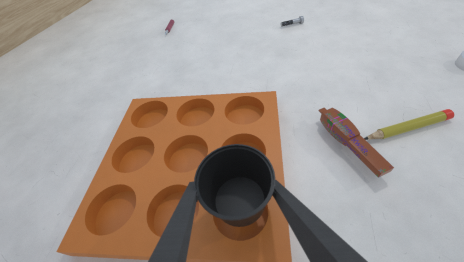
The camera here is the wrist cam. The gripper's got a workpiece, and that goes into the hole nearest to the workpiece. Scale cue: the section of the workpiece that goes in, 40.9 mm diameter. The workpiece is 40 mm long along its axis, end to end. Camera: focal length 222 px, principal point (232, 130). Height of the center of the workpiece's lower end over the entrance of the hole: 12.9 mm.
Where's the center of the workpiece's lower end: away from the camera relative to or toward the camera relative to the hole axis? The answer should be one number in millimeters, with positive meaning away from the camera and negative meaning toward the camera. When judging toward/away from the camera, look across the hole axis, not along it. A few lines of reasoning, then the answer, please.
Bottom at (239, 200), hole at (240, 210)
Gap along the axis ≈ 12.9 mm
Pushed straight in, it lands at (241, 205)
Its miss has a component of 4.0 px away from the camera
Scale that way ≈ 1.18 px/mm
Offset = 4.0 / 1.18 = 3.4 mm
Answer: 3.4
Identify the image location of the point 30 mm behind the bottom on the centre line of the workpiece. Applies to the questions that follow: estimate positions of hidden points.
(235, 183)
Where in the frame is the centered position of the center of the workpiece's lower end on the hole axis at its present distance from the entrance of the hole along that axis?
(238, 204)
